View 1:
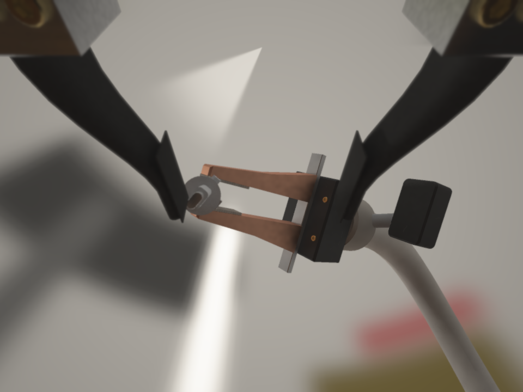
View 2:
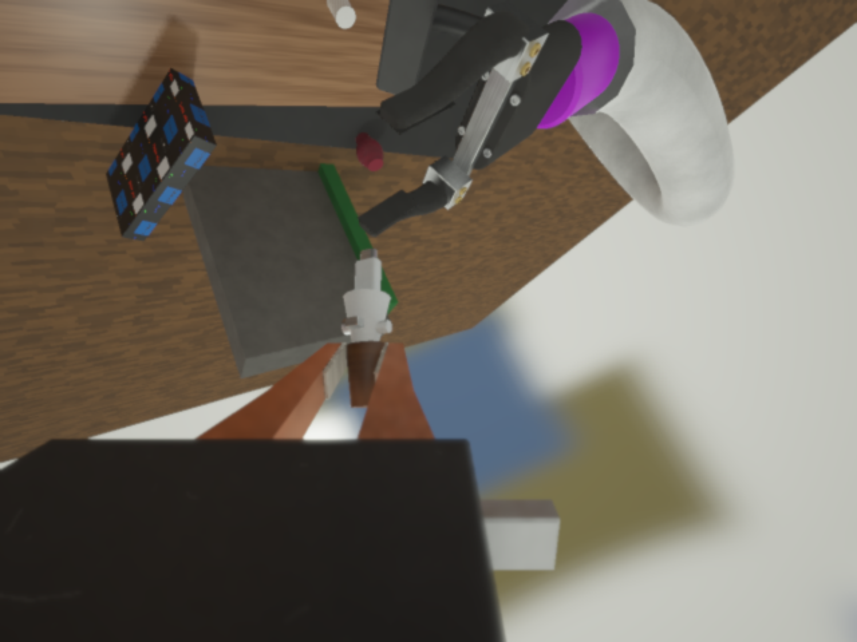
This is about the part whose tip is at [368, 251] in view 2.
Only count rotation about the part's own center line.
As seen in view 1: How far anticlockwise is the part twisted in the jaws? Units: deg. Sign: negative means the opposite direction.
-24
